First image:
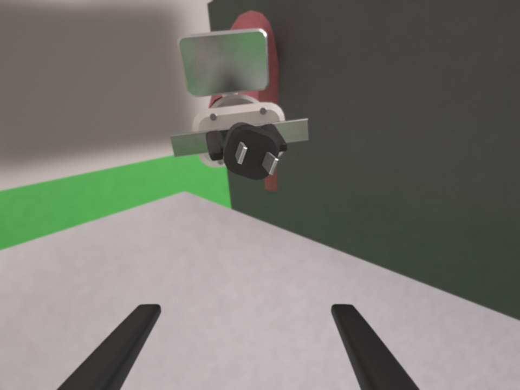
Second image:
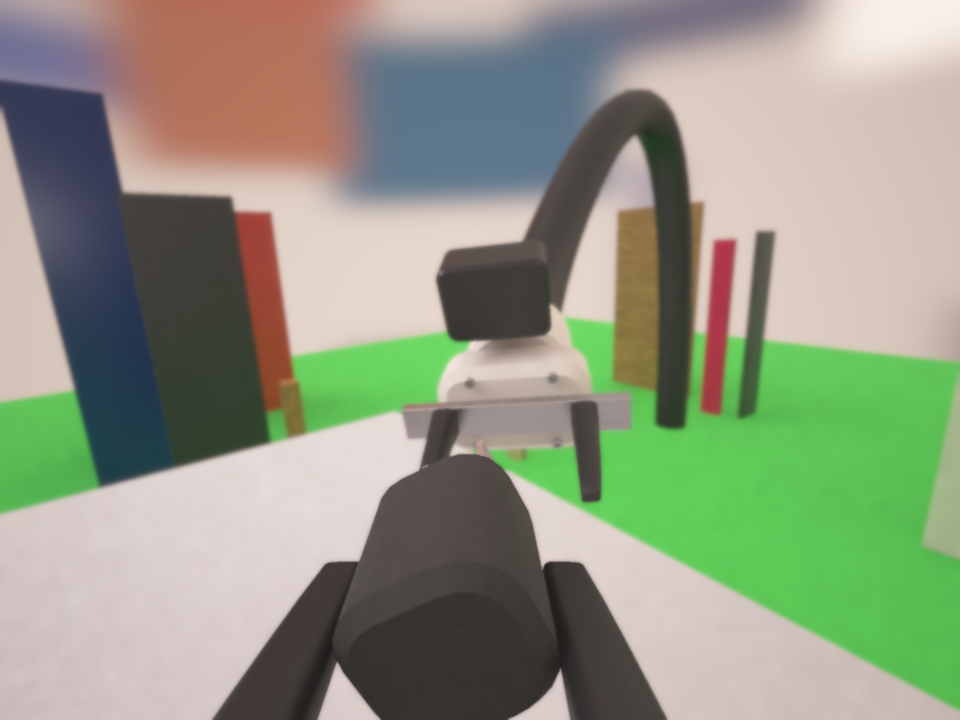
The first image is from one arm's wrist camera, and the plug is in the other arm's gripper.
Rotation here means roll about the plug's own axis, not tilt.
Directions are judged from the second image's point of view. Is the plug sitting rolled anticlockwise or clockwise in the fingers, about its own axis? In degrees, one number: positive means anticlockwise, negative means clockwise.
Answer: +27

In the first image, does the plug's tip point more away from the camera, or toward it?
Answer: toward

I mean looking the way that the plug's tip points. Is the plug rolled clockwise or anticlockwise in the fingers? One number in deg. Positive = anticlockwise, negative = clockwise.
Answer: +27

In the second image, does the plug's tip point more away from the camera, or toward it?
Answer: away
